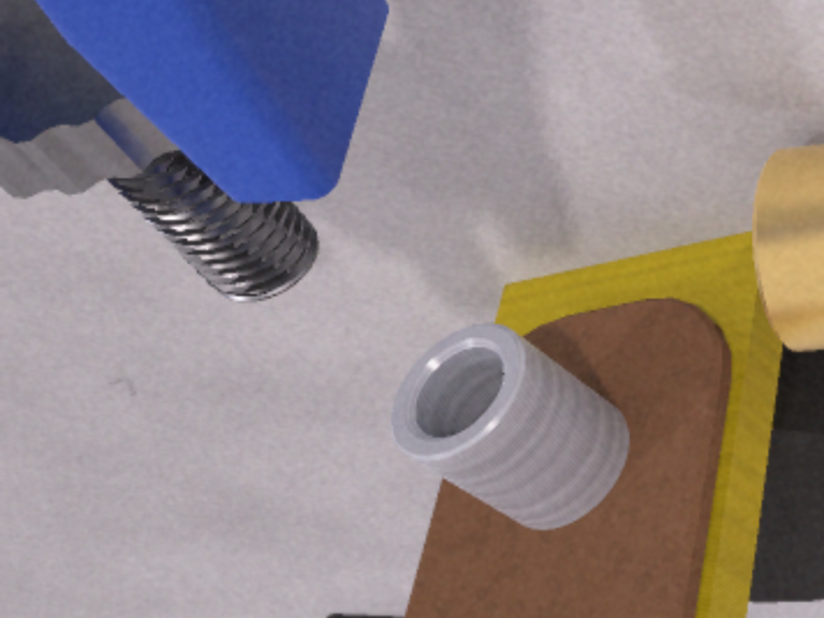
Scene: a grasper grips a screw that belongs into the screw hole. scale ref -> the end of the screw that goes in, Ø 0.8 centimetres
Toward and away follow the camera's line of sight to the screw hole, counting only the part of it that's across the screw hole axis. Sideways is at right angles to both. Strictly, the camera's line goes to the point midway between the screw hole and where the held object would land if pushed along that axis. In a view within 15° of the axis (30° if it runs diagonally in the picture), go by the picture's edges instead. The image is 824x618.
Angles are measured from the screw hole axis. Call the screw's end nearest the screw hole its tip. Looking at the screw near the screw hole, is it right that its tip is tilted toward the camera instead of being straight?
No
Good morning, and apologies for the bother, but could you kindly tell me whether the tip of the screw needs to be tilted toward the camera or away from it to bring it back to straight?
Toward
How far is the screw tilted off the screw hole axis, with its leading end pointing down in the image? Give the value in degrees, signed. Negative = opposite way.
10
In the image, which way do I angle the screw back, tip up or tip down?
Tip up
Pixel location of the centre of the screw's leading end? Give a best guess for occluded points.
(267, 260)
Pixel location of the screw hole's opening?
(455, 388)
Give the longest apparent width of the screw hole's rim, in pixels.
109
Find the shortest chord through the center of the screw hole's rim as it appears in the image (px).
66
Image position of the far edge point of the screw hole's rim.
(427, 369)
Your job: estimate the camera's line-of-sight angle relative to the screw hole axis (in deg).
50
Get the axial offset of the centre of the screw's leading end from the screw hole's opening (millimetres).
21.5
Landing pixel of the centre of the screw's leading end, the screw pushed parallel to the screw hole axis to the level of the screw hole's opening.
(454, 386)
